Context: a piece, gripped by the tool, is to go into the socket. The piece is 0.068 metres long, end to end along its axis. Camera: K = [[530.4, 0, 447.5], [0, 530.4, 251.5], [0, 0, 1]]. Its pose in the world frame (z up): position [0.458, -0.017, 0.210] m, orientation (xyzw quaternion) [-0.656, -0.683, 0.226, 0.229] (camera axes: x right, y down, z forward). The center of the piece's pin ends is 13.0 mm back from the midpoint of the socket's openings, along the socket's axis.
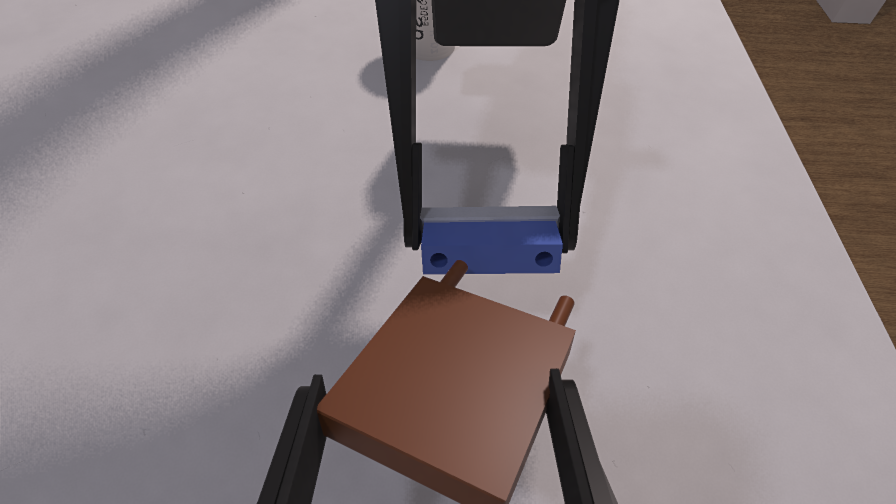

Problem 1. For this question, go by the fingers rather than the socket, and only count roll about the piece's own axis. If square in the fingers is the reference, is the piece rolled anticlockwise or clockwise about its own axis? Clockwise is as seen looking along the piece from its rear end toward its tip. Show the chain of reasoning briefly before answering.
Across its tip, its midline runs from (455, 262) to (574, 303)
Square in the fingers, that would run from (455, 266) to (575, 299)
So it's rolled about 4° clockwise
=> clockwise

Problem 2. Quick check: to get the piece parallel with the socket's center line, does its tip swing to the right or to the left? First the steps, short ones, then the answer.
Tip at (512, 282)
50 mm back along its center line: (440, 402)
If it were straight, that would be at (529, 405)
The difference has a component of 88.7 px to the left
At about 4.18 px/mm, that's 88.7 / 4.18 = 21.2 mm
Its rear end leans asin(21.2 / 50) = 25° that way, so its tip points to the right
=> left

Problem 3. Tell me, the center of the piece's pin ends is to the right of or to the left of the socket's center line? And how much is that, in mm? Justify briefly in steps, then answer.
Tip at (512, 282), socket at (491, 259)
Gap along the axis ≈ 13.0 mm
Pushed straight in, it lands at (509, 259)
Its miss has a component of 18.5 px to the right
Scale that way ≈ 3.01 px/mm
Offset = 18.5 / 3.01 = 6.1 mm
=> right, 6.1 mm

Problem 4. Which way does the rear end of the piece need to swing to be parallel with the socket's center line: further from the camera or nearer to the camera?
nearer

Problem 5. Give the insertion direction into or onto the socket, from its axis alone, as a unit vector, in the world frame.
[-0.94, 0.00, -0.35]

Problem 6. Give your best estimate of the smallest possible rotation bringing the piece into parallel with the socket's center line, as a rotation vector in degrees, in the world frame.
[-9, -6, 23]

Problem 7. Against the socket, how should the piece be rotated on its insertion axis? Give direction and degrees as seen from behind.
Anticlockwise 5°

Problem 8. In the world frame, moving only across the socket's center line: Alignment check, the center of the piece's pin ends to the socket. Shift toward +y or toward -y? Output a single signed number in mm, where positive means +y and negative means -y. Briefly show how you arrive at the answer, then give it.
Move to the right ≈ -6.1 mm, along [-0.06, 0.99, 0.16]
Move further from the camera ≈ -0.8 mm, along [0.35, 0.17, -0.92]
y: -6.1 × 0.99 + -0.8 × 0.17 = -6.2 mm
=> -6.2
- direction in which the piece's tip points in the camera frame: [0.44, -0.55, 0.71]
